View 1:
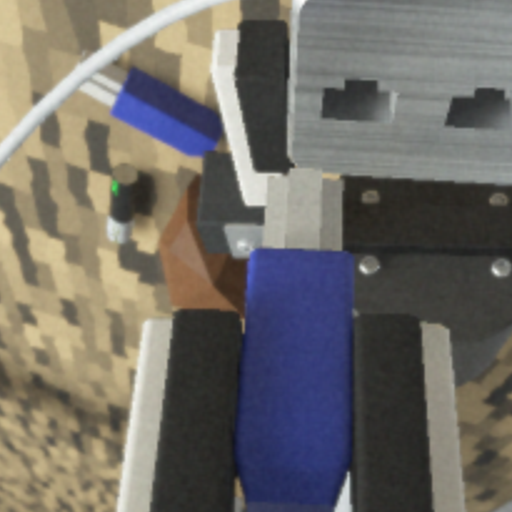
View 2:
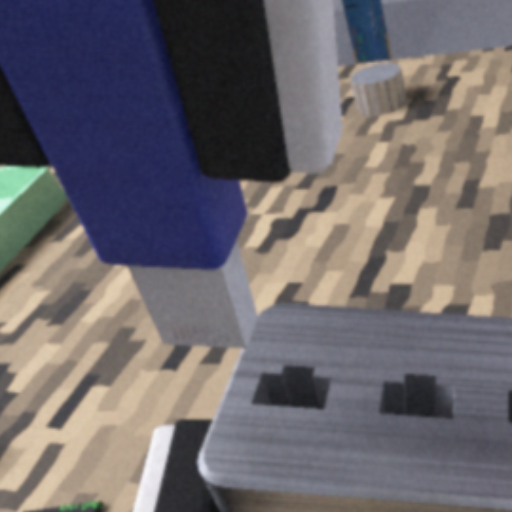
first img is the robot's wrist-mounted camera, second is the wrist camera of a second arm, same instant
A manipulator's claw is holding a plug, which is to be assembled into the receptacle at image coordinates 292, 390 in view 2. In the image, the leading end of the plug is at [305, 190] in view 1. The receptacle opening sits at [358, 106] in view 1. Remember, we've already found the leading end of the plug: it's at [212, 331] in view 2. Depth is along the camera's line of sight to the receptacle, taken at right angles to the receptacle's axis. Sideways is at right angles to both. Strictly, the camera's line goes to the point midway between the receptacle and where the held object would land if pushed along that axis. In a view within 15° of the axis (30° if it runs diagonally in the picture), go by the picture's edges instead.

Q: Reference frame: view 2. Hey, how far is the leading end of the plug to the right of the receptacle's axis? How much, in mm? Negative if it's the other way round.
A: -8.8
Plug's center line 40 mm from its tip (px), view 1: [293, 432]
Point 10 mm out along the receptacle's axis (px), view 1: [358, 152]
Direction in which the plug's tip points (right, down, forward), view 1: [0.03, -0.87, 0.50]
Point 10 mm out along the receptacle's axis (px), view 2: [281, 347]
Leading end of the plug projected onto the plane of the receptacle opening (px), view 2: [238, 402]
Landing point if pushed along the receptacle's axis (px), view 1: [308, 117]

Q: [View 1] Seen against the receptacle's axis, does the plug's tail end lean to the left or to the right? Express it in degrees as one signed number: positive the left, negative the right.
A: 0
